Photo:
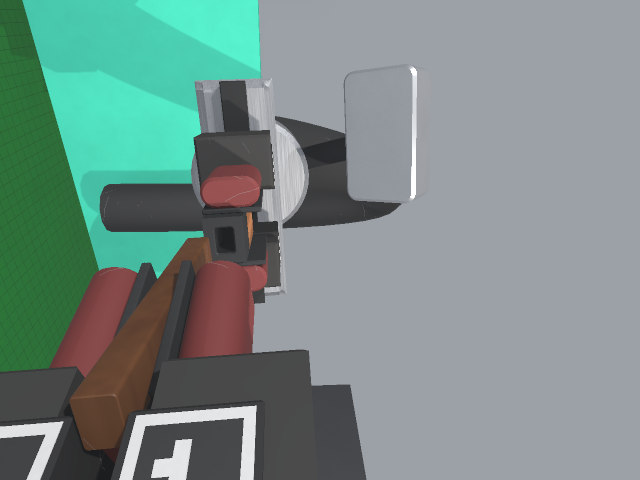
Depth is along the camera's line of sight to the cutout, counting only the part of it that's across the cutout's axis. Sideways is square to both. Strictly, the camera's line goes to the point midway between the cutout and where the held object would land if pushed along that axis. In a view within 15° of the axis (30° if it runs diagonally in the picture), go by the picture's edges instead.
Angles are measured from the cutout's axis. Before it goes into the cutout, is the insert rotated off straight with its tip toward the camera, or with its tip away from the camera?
It's rotated with its tip toward the camera.

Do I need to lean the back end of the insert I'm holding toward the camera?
Yes.

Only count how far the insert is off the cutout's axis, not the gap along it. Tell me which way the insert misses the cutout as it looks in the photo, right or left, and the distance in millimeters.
Left, 4.6 millimeters

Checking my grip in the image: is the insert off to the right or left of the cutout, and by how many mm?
Left, 4.6 mm

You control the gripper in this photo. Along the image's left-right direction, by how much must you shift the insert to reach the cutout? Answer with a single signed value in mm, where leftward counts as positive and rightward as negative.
-4.6 mm

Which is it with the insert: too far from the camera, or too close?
Too close to the camera, 1.7 mm.

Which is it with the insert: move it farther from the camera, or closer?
Move it farther from the camera, 1.7 mm.
